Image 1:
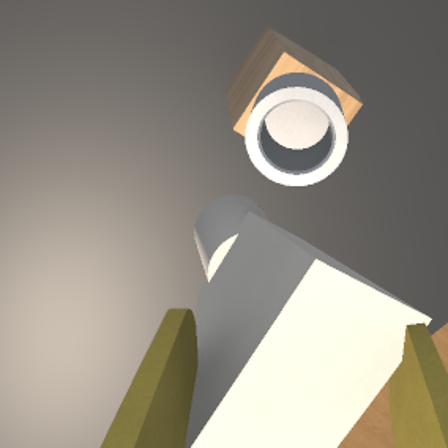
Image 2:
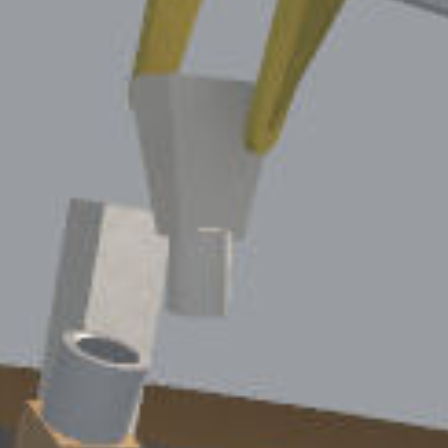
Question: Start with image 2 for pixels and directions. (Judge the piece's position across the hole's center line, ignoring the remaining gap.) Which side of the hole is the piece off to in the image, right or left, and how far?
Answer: Right, 24.2 mm

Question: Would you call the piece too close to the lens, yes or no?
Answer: No

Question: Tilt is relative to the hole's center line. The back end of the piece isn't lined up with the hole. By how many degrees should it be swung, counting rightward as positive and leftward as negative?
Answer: +15°

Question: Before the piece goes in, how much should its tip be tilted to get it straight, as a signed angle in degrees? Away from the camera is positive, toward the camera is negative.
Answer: +5°

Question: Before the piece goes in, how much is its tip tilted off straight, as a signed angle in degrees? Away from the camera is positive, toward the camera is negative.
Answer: -5°

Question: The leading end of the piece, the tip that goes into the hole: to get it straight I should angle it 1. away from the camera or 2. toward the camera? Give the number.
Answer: 1
